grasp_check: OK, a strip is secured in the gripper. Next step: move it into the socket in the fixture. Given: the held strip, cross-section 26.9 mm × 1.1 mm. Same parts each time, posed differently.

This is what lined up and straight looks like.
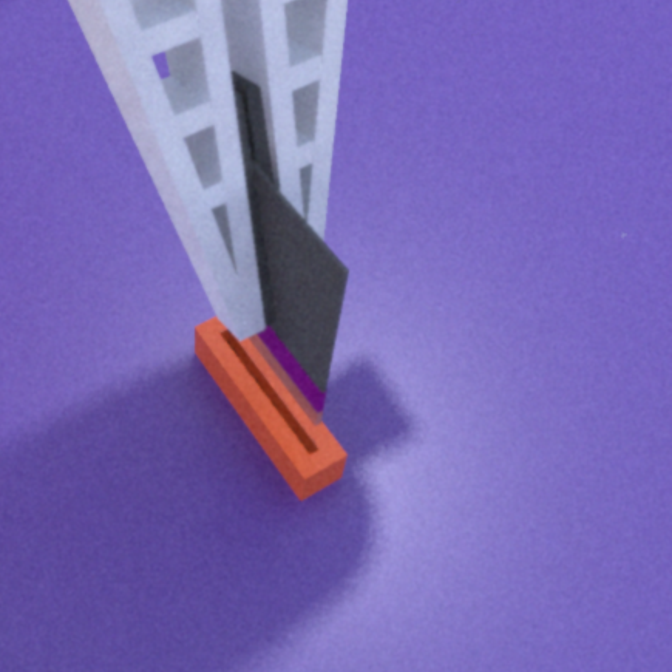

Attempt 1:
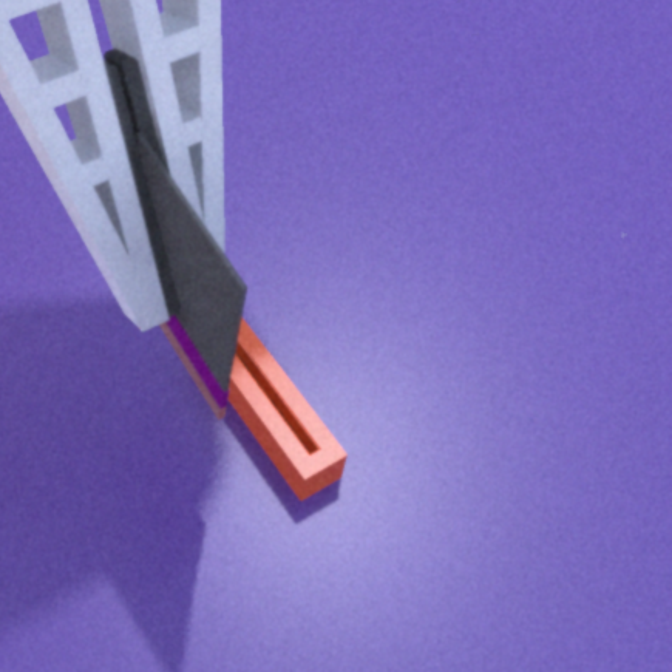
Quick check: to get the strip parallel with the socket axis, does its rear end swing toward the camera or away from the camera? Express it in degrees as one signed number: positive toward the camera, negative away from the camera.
-6
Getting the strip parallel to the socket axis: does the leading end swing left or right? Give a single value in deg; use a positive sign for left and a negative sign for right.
-3
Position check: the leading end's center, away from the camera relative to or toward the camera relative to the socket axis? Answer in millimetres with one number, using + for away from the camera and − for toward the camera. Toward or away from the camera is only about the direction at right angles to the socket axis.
-1
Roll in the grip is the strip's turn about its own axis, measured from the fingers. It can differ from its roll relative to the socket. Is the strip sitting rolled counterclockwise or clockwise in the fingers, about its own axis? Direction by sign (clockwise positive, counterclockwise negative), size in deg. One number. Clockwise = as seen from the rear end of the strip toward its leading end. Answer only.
0
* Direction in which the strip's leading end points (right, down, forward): [-0.06, 0.51, 0.86]

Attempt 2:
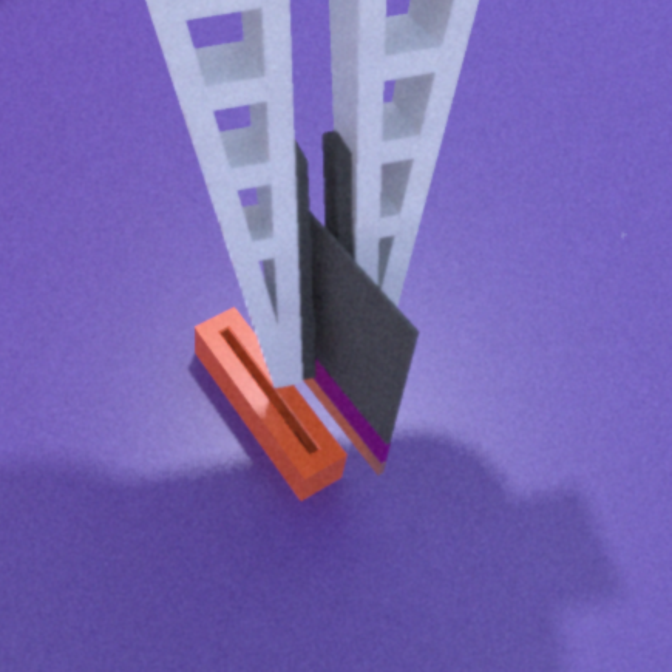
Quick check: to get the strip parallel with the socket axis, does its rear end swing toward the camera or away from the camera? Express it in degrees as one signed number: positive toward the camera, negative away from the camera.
0
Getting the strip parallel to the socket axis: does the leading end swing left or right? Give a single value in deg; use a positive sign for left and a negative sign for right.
1
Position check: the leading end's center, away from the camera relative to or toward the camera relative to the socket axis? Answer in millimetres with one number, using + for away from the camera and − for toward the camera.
-3
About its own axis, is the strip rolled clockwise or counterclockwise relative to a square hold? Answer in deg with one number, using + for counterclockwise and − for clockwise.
19
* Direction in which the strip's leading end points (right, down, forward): [0.02, 0.61, 0.79]

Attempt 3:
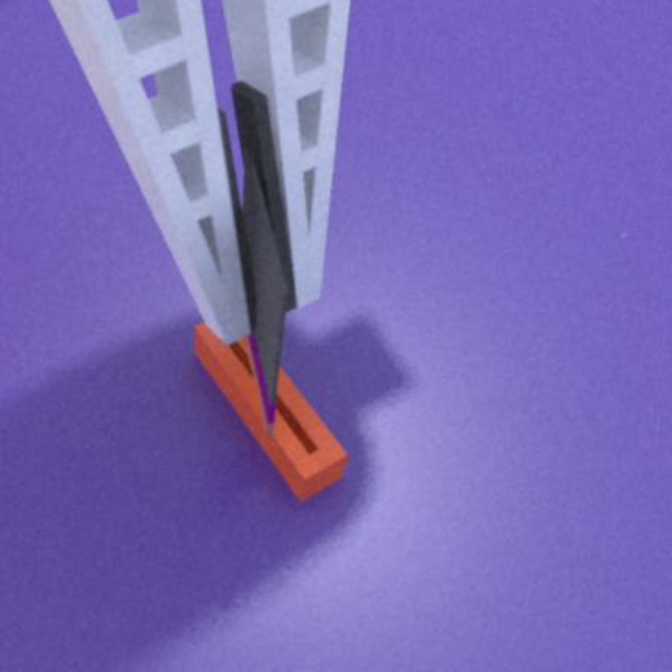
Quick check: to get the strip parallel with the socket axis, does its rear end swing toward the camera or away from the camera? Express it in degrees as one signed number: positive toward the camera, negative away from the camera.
0
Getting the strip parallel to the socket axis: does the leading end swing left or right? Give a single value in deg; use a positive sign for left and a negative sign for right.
0
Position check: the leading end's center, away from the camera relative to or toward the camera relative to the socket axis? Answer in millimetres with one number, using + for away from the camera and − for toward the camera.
3
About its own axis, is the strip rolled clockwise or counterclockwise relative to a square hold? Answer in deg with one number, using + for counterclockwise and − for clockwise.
-22
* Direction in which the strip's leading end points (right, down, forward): [0.00, 0.60, 0.80]
